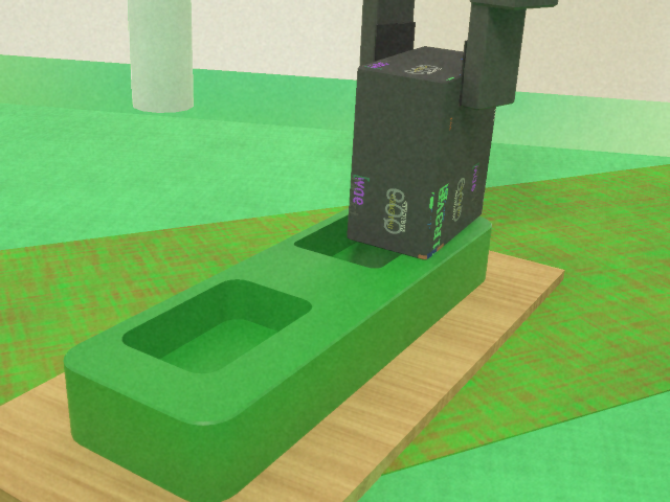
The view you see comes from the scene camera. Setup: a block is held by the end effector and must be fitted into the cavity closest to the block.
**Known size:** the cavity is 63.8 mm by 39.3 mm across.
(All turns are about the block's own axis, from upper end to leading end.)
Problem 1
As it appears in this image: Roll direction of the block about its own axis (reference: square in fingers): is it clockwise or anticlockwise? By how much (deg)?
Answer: Anticlockwise, 18°
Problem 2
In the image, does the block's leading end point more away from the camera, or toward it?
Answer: Away
